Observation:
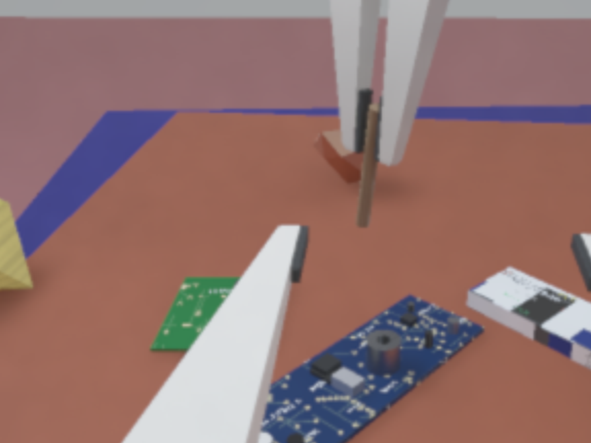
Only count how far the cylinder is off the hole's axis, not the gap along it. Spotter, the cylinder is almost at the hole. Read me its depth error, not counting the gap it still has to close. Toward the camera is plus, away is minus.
-9 mm
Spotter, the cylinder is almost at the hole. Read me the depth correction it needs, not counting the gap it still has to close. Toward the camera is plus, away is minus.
+9 mm
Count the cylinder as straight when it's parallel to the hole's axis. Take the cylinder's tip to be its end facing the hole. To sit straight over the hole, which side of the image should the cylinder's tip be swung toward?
Right
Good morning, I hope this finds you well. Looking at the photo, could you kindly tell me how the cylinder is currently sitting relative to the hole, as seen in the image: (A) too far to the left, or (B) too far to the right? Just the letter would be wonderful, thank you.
A
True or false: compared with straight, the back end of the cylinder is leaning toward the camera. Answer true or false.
true
